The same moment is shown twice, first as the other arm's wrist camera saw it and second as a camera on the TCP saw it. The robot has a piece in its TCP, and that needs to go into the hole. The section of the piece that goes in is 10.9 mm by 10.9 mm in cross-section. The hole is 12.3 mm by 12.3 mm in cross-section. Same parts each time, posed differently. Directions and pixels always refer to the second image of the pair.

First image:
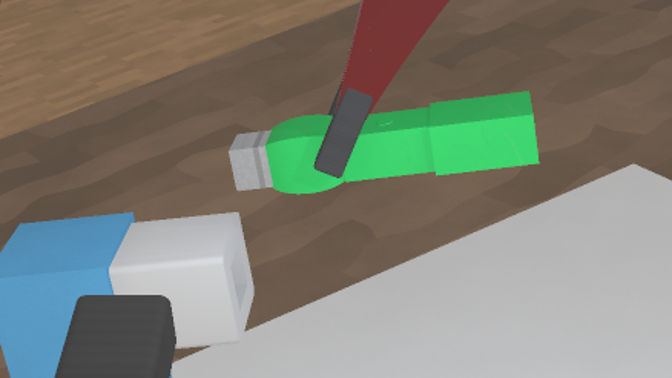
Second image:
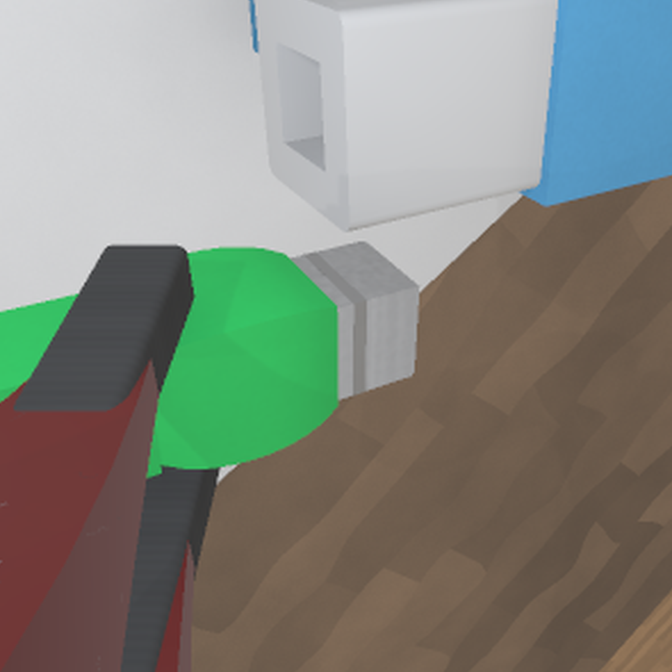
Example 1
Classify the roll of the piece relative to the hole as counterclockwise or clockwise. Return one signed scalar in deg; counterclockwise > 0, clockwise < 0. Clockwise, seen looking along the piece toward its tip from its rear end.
-3

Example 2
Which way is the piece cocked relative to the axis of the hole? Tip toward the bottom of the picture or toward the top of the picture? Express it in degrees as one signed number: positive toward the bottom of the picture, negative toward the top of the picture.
0

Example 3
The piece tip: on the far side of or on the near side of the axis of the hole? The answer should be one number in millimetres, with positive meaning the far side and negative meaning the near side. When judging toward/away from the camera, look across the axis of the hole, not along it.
-15

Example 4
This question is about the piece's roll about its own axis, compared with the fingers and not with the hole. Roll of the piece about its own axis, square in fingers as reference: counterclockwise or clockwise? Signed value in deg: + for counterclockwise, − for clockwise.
0
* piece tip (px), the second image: [391, 306]
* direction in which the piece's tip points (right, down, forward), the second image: [0.86, -0.27, 0.43]
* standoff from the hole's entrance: 1 mm

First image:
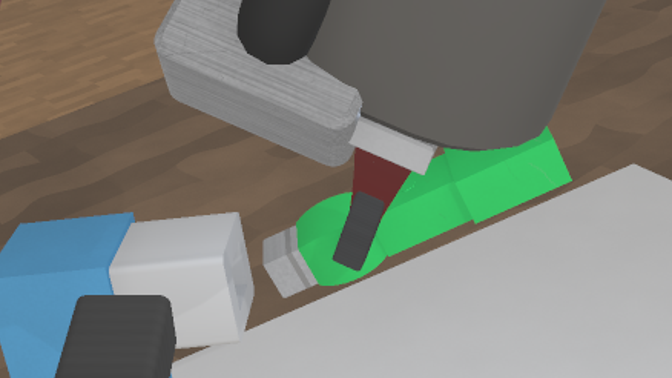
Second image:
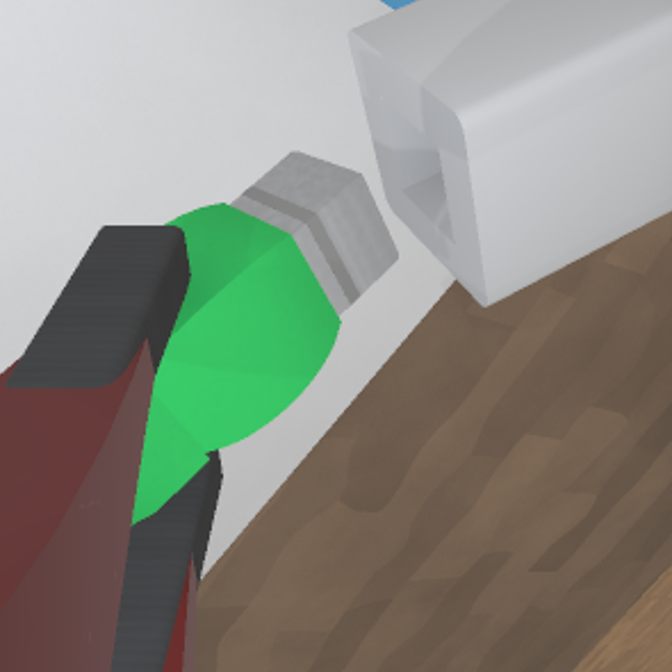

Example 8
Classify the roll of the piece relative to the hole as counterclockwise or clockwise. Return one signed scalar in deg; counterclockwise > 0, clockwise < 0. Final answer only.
6

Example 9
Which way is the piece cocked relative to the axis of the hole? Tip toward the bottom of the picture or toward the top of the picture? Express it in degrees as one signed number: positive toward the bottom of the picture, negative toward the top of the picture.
-15

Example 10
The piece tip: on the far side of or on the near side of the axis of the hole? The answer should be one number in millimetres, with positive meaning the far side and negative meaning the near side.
-2

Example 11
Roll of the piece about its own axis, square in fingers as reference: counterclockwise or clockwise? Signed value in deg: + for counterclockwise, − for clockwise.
5
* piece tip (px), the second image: [348, 202]
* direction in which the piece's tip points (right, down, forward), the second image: [0.68, -0.68, 0.28]
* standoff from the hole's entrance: 9 mm
